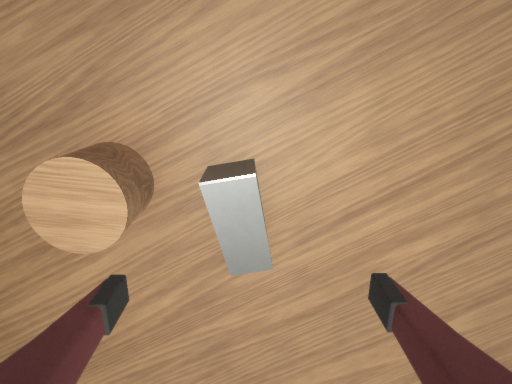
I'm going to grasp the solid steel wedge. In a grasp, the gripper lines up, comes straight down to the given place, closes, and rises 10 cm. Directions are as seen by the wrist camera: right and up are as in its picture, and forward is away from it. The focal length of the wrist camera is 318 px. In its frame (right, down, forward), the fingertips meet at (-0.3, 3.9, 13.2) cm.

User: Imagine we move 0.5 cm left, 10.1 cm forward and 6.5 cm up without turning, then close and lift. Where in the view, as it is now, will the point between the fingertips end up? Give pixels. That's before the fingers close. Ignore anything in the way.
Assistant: (245, 157)

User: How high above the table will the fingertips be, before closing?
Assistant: 1.8 cm

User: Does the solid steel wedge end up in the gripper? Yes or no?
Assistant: No

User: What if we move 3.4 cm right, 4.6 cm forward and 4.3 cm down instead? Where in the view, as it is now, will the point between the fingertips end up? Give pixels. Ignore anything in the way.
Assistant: (311, 339)

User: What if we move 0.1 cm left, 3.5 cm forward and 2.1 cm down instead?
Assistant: (249, 306)
